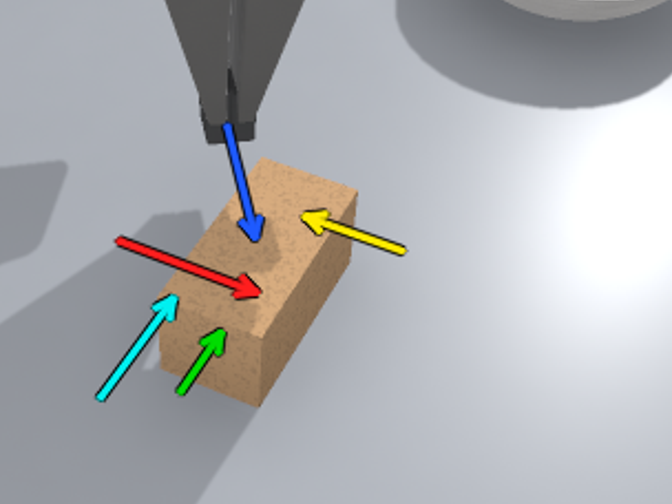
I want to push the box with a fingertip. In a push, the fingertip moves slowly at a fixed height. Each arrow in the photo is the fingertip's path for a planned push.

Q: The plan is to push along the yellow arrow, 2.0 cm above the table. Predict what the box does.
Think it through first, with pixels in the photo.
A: The push goes from (402, 250) to (305, 216).
In the photo, it goes mostly left.
The center of mass is at (260, 278). Projected to the push's height, it's at (260, 273).
The push's line passes above the center of mass.
Pushing left, above the center of mass, turns it counterclockwise.
Answer: It slides, and turns counterclockwise by about 30° (seen from above).
